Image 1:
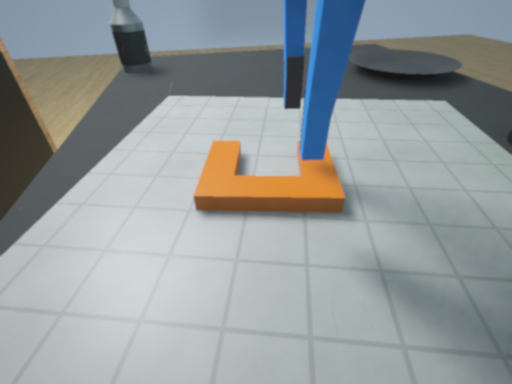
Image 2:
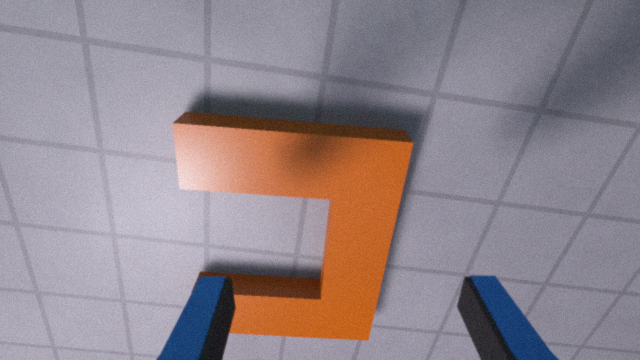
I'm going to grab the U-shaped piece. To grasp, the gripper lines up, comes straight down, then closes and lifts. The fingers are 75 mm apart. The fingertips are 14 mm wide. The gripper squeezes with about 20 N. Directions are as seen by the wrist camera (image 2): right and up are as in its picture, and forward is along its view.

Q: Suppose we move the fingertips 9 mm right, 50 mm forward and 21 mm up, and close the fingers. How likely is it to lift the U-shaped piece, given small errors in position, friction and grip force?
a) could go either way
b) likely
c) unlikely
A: b

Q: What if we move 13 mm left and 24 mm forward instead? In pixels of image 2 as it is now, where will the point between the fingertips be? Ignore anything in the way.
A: (309, 272)

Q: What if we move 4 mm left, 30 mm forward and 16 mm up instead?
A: (332, 229)

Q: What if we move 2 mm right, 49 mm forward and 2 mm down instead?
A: (343, 263)

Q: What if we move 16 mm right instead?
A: (394, 291)

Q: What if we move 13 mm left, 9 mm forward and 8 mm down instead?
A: (310, 306)

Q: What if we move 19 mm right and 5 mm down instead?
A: (405, 306)

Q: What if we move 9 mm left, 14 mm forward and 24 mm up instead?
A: (320, 215)
